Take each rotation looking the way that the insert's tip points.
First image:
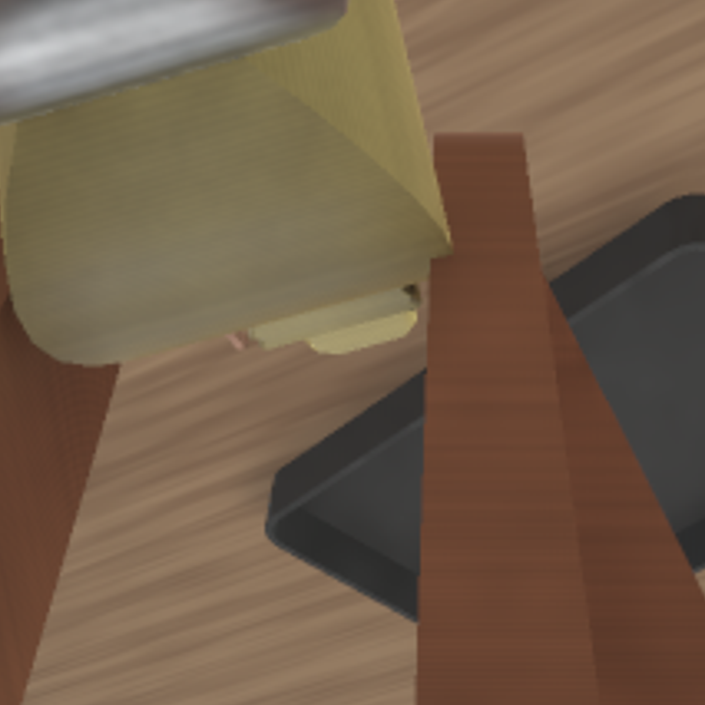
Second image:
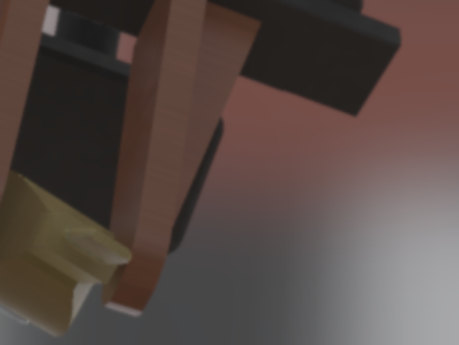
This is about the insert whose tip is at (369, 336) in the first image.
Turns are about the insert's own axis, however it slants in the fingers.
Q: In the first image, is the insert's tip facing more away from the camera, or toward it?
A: away
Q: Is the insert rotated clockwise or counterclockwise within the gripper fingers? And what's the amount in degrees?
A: counterclockwise, 13°
